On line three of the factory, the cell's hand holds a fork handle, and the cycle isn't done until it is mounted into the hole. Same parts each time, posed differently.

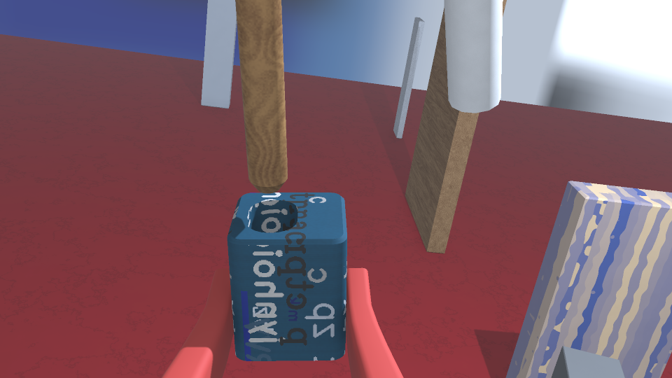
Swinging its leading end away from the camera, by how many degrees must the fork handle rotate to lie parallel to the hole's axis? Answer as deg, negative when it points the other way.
-7

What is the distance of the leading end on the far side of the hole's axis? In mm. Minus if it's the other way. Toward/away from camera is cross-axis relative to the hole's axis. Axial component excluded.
2.7

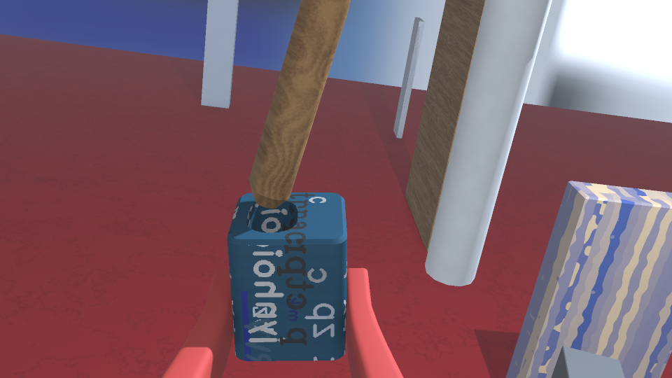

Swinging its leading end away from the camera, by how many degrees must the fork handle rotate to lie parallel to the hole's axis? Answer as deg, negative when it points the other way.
5

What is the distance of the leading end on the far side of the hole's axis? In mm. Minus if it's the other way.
5.2

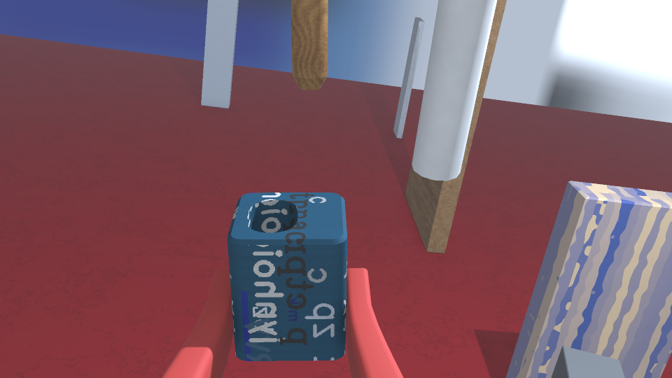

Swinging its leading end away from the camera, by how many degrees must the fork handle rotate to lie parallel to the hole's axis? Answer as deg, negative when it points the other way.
5

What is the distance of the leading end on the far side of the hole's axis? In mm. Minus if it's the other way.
31.1

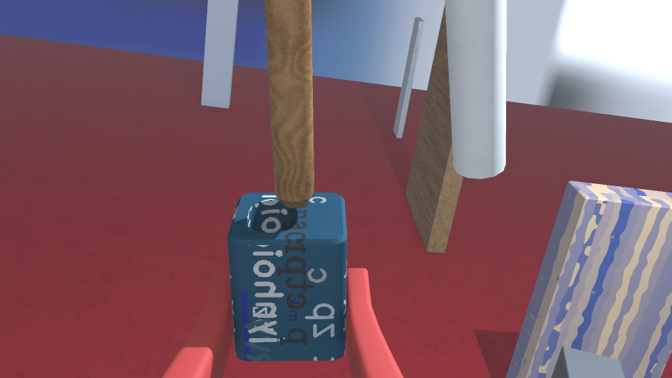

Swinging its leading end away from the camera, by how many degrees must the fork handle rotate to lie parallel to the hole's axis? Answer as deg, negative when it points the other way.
-6

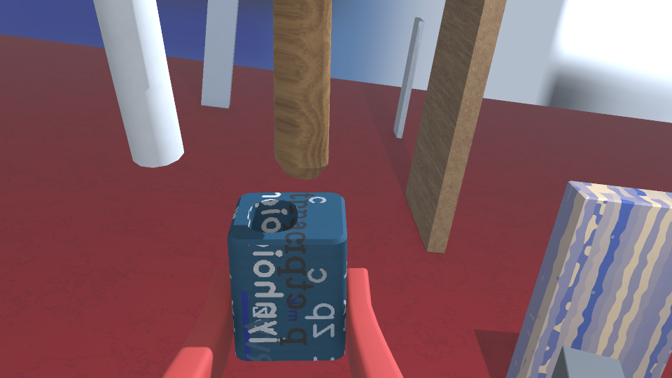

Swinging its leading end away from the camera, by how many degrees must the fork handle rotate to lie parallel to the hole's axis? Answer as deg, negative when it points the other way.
4

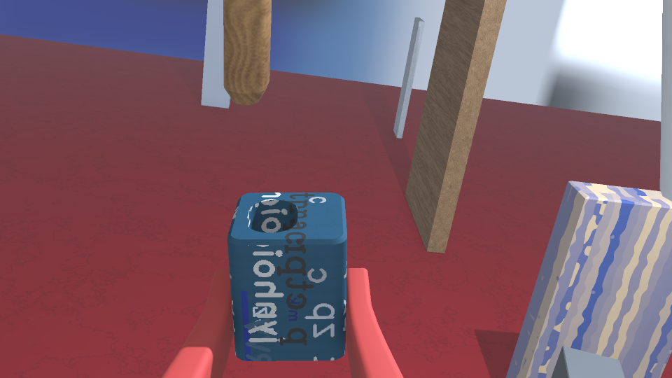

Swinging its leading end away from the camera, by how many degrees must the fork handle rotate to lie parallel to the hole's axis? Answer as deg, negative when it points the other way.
-3

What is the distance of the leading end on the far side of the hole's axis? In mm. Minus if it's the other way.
-0.2

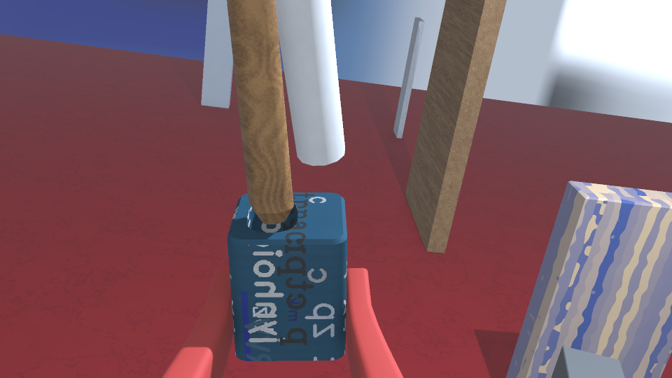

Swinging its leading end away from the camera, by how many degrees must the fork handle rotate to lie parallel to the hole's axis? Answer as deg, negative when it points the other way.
8

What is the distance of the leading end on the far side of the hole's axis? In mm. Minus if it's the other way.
-5.4

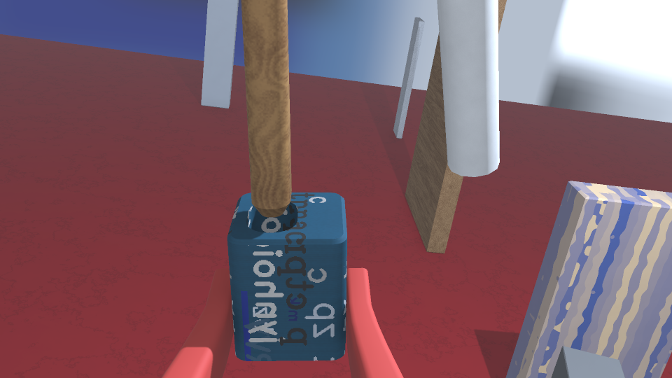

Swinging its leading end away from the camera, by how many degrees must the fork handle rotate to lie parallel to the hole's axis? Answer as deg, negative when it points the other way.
0

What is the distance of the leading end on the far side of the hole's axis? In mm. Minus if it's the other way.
0.0
